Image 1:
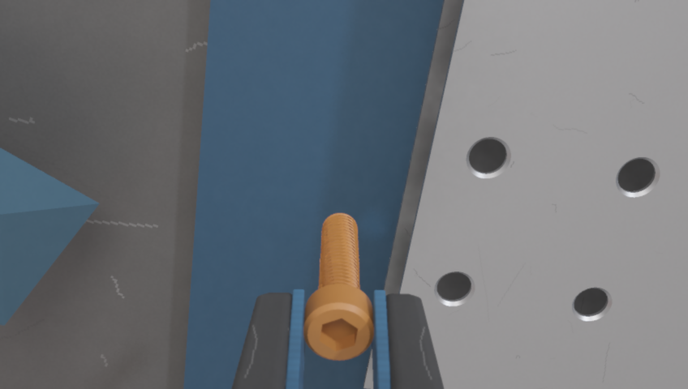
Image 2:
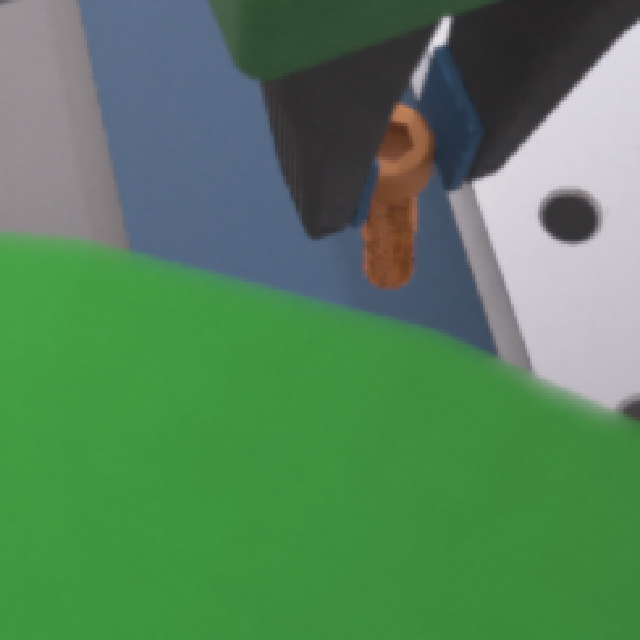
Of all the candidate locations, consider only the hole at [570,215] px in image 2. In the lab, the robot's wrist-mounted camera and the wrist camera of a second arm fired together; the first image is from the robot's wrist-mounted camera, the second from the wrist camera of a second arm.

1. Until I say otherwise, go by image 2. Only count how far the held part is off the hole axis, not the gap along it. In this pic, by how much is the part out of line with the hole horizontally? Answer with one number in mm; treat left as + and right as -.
+28 mm
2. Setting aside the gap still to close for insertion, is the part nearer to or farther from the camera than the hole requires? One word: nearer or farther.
nearer
